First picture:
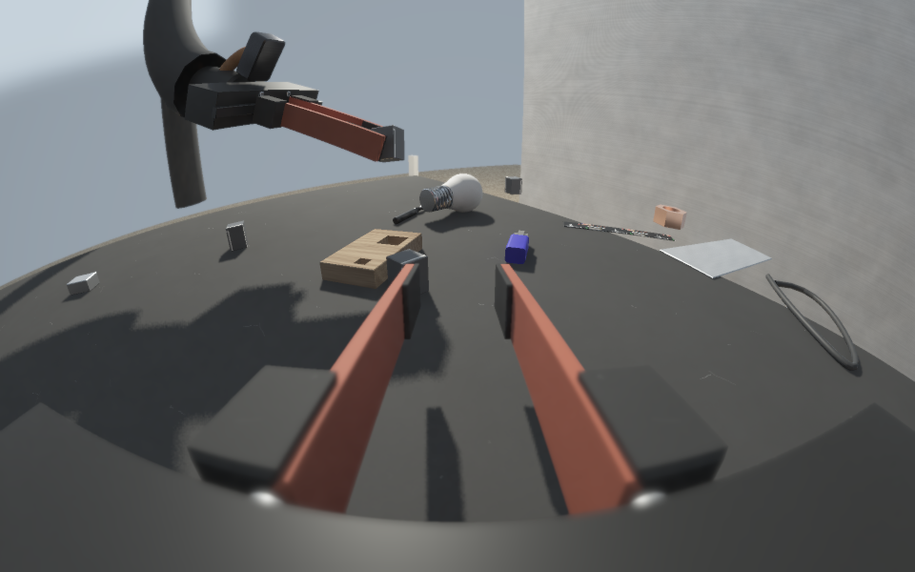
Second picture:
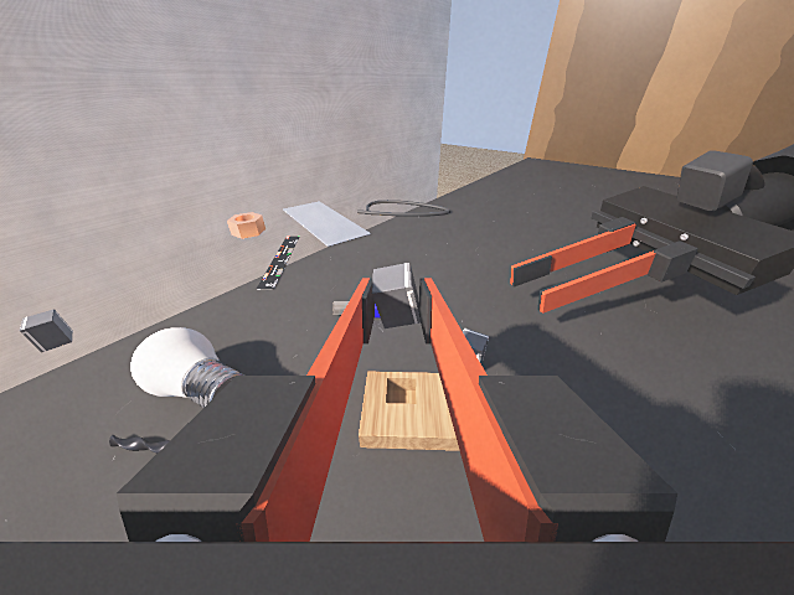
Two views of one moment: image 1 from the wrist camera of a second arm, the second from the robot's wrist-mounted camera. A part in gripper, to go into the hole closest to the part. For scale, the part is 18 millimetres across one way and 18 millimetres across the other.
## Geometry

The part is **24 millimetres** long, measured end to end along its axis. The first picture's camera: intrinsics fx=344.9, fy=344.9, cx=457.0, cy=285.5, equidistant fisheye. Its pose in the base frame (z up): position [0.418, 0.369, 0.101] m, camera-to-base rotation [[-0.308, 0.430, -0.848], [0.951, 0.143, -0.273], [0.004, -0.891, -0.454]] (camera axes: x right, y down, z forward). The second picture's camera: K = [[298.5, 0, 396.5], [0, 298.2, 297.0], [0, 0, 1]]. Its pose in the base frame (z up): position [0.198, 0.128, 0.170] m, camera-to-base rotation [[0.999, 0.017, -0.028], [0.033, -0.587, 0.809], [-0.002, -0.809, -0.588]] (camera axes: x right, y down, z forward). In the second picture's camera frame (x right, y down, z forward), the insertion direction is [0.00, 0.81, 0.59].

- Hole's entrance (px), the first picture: (392, 240)
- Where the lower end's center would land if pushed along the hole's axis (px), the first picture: (392, 240)
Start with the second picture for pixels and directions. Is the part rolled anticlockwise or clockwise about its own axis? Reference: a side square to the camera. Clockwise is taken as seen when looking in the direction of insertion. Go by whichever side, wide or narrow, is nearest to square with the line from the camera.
Clockwise
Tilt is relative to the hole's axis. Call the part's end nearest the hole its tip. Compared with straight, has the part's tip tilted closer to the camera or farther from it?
Farther from the camera.
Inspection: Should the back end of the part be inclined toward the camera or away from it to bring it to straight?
The back end should be inclined 5.5° away from the camera.
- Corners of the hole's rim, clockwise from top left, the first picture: (375, 243), (387, 235), (408, 237), (397, 245)
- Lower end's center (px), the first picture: (388, 160)
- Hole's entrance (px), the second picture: (401, 390)
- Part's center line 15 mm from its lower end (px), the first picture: (387, 140)
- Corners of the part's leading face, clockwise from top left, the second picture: (386, 304), (417, 299), (420, 323), (385, 328)
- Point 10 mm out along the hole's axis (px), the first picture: (391, 228)
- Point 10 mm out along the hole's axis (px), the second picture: (401, 380)
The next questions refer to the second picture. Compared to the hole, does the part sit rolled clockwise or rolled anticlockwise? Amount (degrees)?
1.9° anticlockwise
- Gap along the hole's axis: 61.9 mm
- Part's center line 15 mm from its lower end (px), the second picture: (395, 291)
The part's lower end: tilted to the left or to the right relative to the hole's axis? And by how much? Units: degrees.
12.5° right
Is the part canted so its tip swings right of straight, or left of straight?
Right
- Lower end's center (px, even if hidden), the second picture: (402, 313)
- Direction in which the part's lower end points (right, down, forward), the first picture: [0.02, 0.97, 0.23]
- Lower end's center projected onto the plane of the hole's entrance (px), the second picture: (401, 390)
